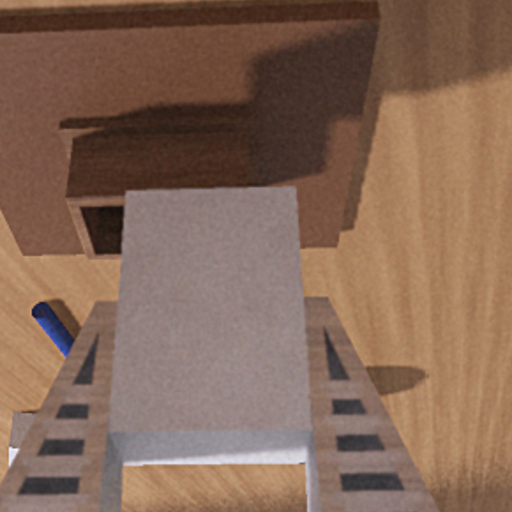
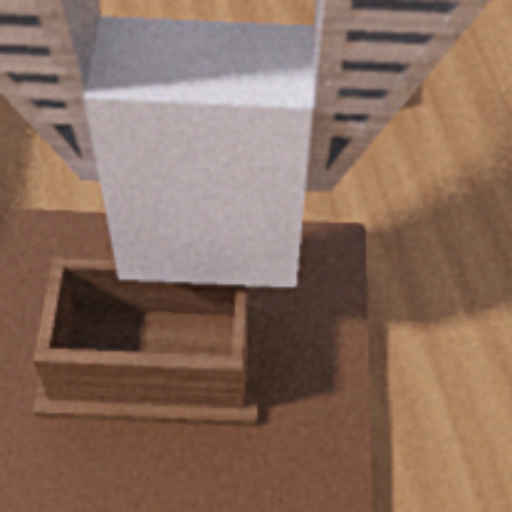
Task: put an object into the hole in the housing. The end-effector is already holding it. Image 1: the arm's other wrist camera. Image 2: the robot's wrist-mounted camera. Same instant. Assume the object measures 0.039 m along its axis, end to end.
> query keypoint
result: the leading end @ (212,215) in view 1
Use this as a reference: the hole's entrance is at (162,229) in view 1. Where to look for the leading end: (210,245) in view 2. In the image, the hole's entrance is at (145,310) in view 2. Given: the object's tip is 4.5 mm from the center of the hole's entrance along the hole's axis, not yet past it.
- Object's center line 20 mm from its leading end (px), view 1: (212,324)
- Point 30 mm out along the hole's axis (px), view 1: (156,385)
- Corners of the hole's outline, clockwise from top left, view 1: (79,206), (237,202), (238,251), (95,254)
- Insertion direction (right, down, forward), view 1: [0.00, -0.89, 0.46]
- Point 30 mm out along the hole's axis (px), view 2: (126,189)
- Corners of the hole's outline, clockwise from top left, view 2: (63,267), (236,275), (231,356), (48,348)
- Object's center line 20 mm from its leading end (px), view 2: (207,162)
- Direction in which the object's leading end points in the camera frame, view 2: [-0.02, 0.57, 0.82]
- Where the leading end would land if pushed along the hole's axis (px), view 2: (211,261)
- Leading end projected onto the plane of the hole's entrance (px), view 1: (212,194)

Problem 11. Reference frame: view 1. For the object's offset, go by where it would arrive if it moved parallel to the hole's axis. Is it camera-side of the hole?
Yes.

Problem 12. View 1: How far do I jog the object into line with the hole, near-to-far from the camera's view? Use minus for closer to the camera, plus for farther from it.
+10 mm

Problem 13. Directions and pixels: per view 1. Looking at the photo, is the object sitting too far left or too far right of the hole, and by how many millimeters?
Too far right, 8 mm

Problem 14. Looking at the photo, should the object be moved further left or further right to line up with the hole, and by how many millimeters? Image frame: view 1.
Further left, 8 mm

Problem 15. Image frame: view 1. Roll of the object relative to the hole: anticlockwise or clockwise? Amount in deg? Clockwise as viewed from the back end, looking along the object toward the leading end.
0 degrees

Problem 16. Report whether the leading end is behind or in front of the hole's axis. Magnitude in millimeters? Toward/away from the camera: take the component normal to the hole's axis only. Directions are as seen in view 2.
Behind, 8 mm

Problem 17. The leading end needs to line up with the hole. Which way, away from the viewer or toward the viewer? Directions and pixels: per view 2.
Toward
